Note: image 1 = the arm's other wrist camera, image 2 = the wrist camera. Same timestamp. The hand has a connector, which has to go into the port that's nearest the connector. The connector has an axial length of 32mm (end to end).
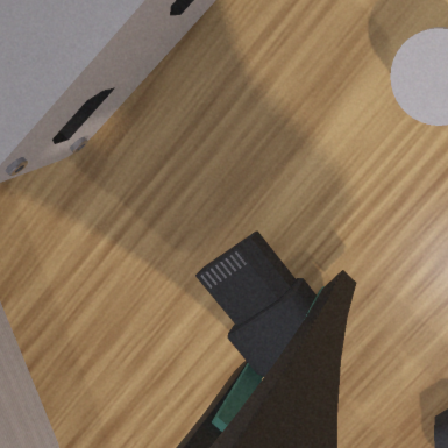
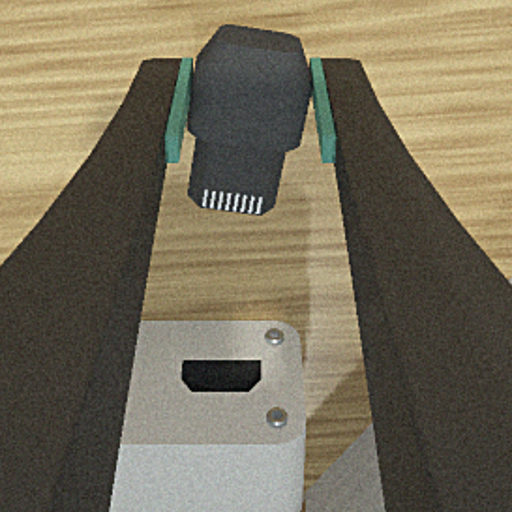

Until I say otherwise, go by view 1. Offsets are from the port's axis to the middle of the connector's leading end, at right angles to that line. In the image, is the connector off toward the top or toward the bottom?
Bottom
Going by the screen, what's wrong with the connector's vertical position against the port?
It's low
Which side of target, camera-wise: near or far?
Far.
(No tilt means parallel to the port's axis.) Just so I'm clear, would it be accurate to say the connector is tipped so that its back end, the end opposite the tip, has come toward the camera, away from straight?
No
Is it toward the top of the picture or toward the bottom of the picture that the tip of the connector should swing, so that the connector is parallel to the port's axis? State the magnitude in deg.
Down, 8 degrees
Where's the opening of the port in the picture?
(80, 117)
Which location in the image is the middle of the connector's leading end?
(223, 255)
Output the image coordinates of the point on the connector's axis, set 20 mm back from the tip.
(279, 323)
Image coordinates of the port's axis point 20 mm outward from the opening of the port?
(154, 184)
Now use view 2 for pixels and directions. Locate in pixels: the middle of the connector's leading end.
(230, 199)
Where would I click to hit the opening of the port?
(221, 375)
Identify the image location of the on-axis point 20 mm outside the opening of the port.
(219, 298)
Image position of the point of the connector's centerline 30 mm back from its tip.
(258, 48)
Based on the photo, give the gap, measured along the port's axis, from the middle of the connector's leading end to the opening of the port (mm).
40.8 mm
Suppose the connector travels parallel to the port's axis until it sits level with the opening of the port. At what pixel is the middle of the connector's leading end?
(233, 367)
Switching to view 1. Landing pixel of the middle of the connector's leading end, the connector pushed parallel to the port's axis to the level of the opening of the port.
(79, 123)
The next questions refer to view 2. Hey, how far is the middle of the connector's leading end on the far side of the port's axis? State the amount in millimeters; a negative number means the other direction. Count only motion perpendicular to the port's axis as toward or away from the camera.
2.2
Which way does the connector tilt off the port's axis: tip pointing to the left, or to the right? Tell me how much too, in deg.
Left, 9 degrees
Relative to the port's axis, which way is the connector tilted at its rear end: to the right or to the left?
Right
